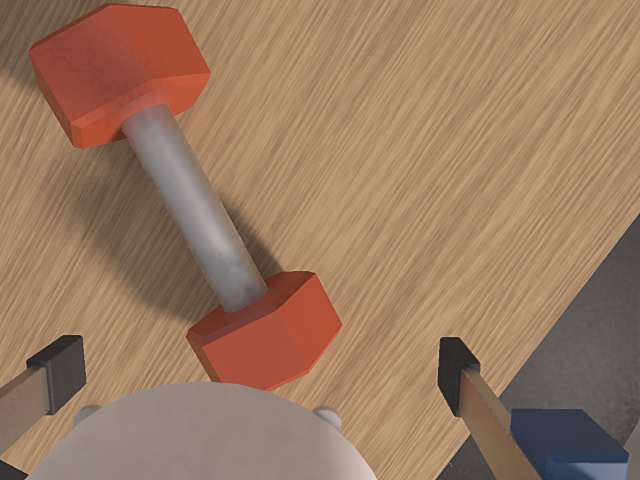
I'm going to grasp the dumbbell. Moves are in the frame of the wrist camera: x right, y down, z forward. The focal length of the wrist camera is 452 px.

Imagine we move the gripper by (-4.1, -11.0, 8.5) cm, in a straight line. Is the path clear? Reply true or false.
false

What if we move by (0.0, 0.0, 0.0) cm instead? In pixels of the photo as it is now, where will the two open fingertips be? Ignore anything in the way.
(85, 361) and (438, 363)

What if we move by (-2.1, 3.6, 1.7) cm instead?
(47, 455) and (361, 456)

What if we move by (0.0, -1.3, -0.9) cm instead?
(67, 320) and (447, 322)

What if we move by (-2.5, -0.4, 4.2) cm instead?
(76, 319) and (344, 321)

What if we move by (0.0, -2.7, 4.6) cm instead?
(145, 261) and (407, 263)

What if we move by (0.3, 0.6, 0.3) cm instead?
(101, 378) and (446, 379)

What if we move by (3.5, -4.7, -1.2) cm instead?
(192, 195) and (579, 198)
